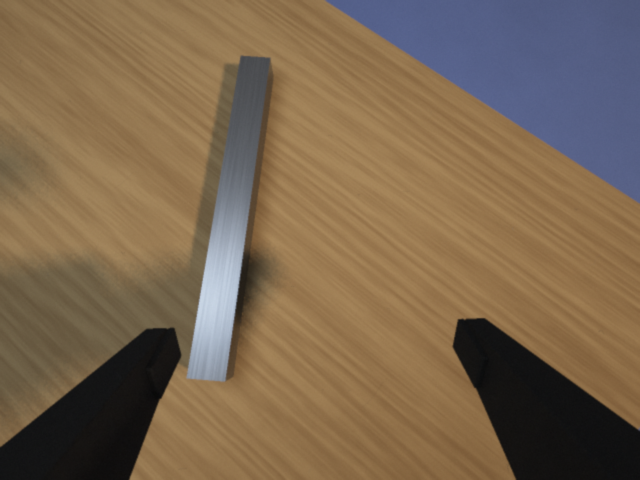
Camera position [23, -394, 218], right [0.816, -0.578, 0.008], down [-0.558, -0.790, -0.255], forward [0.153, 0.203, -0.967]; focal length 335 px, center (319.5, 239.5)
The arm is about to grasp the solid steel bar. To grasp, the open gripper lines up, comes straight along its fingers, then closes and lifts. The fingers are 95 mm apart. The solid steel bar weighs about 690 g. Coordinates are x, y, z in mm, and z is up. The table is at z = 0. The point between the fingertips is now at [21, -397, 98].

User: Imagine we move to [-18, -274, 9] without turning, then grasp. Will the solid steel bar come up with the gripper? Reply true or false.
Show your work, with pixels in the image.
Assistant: Open fingertips: [86, 213] and [232, 209]
Their height above the table: 9 mm
Way in: a finger hits the solid steel bar at [231, 227].
Answer: false
